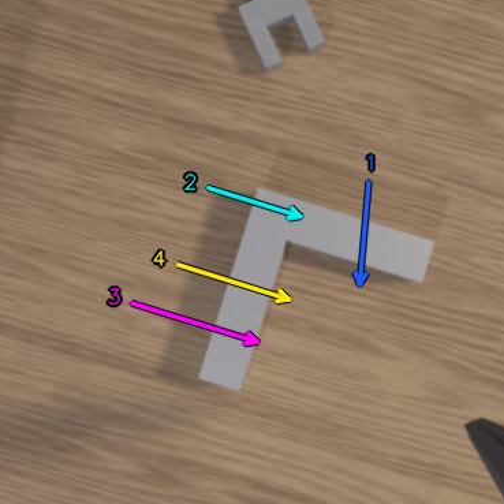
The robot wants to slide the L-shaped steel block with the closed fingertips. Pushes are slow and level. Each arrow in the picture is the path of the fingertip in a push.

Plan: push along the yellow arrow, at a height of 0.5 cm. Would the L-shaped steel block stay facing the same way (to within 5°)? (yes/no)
no
